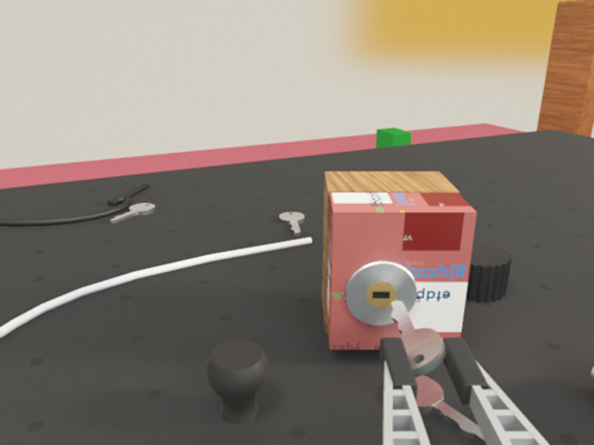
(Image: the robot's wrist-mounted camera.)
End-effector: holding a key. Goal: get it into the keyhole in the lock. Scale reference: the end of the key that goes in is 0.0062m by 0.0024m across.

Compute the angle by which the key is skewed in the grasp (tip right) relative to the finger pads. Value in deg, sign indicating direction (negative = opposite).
-3
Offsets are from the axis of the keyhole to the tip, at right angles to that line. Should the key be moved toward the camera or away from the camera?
toward the camera
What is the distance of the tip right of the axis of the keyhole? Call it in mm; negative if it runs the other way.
3.9
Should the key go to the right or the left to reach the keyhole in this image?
The left
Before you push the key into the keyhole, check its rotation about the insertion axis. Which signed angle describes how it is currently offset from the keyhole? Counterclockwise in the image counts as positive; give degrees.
+30°
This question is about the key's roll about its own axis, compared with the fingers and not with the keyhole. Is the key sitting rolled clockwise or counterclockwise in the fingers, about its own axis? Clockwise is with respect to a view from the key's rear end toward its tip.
Counterclockwise
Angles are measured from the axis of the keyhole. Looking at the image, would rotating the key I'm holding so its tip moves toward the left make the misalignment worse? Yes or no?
Yes
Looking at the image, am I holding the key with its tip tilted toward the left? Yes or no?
Yes
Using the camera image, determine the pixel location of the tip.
(394, 303)
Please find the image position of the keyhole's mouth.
(381, 295)
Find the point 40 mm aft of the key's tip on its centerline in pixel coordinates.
(422, 367)
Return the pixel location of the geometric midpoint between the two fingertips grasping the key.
(421, 346)
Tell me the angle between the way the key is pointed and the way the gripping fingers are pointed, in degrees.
3°
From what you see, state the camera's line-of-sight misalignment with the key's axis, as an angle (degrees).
32°
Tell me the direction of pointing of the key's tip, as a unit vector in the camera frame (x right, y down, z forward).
[-0.05, -0.35, 0.93]
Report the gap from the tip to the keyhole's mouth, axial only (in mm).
6.7 mm
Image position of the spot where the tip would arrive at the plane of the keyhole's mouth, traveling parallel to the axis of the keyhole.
(391, 295)
